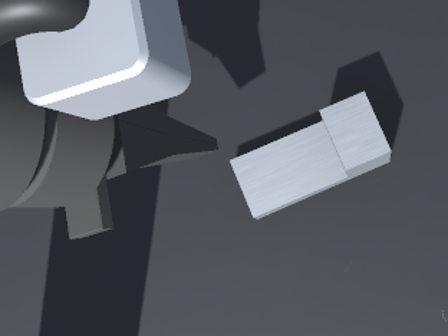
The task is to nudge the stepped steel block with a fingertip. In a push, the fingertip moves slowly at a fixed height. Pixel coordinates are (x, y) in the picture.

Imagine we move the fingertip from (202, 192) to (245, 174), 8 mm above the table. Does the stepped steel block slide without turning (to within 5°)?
Yes.
